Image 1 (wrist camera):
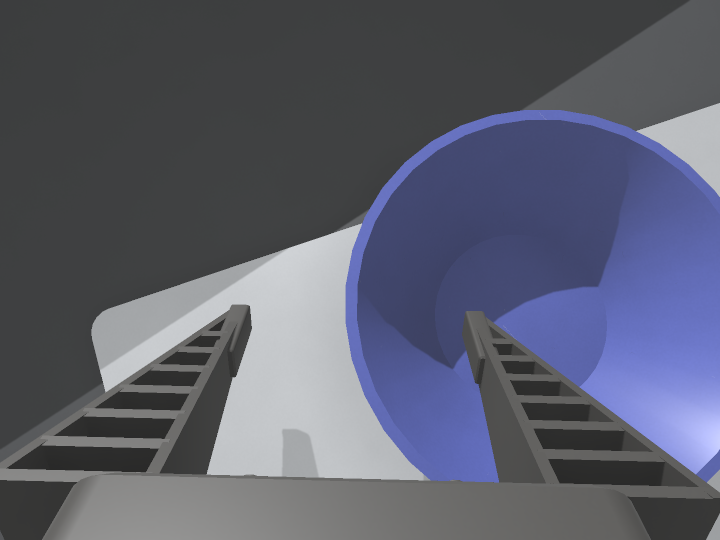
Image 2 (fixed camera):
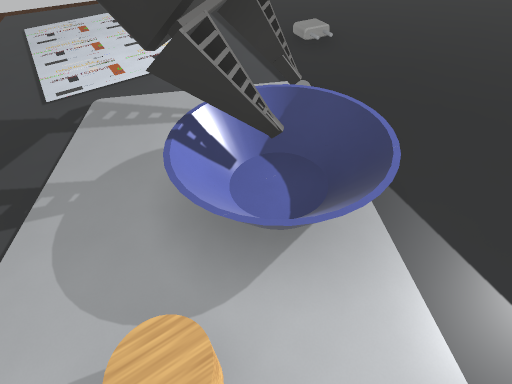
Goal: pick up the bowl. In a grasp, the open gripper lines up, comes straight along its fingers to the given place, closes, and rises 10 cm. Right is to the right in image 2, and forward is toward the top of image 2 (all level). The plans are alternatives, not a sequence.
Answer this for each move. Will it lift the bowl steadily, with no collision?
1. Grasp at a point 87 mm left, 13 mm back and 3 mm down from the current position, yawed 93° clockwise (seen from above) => No
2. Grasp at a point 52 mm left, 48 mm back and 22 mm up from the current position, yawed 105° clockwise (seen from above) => No
